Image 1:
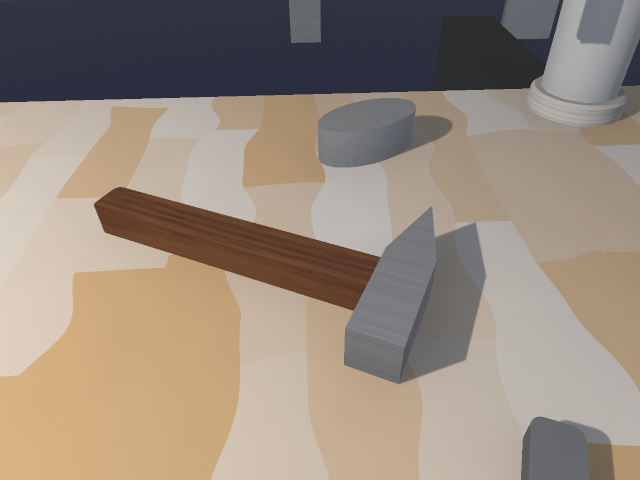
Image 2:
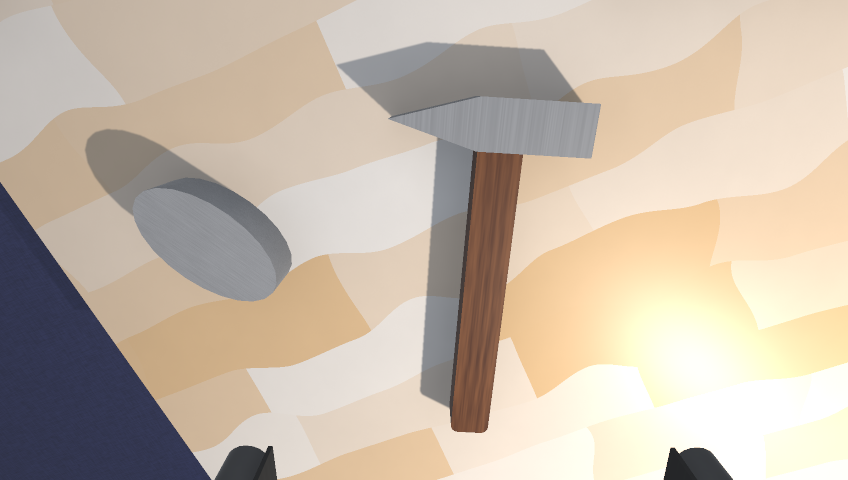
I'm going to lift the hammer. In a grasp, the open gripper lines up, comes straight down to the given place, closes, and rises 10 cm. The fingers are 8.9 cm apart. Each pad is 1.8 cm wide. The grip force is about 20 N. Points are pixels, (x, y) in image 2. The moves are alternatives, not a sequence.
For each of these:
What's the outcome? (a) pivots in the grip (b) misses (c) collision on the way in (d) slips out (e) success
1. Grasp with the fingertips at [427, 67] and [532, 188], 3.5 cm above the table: b
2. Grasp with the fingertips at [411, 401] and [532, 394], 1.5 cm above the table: a
